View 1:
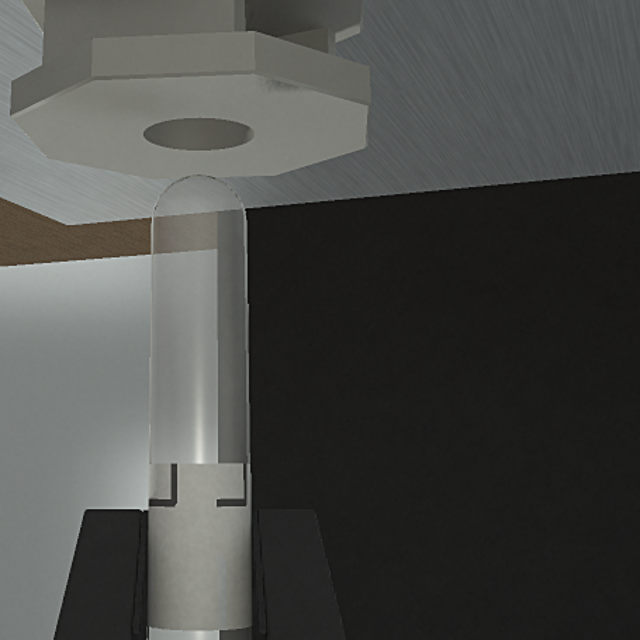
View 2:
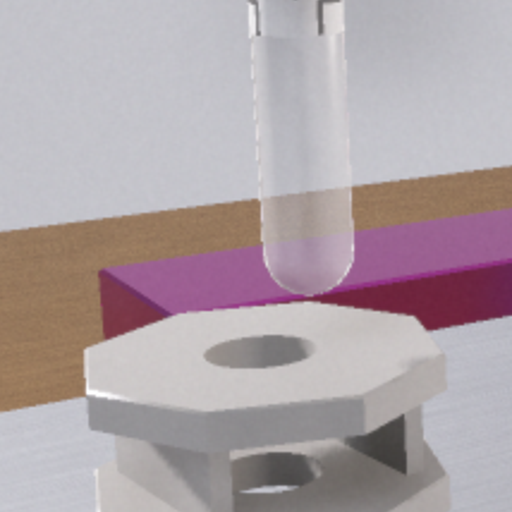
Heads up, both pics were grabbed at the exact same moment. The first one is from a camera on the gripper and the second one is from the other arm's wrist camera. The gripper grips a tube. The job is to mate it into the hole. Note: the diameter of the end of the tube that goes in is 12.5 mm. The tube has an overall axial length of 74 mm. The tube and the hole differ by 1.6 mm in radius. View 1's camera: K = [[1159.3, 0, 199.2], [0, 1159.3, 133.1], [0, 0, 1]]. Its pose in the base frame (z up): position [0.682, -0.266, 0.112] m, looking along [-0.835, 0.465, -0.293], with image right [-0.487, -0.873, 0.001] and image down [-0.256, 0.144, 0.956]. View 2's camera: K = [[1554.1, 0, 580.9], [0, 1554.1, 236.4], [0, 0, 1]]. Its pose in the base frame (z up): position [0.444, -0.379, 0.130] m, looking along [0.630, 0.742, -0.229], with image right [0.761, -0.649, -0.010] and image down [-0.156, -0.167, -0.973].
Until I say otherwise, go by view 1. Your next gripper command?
Shift the tube 7 mm away from the viewer. Then guide it straight in.
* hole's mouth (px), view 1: [199, 134]
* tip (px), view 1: [199, 177]
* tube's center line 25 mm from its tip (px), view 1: [199, 368]
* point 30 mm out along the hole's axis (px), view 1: [199, 350]
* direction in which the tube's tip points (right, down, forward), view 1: [0.00, -0.96, 0.29]
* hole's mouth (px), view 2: [260, 351]
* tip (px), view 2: [310, 292]
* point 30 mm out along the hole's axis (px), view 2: [248, 141]
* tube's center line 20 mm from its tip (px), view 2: [303, 152]
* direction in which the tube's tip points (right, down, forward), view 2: [0.01, 0.97, 0.23]
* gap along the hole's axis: 8 mm
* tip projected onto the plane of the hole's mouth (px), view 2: [313, 347]
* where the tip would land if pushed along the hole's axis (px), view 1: [198, 118]
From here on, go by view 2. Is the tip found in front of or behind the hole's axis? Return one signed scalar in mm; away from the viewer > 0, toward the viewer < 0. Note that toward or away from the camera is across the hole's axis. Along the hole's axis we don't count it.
0
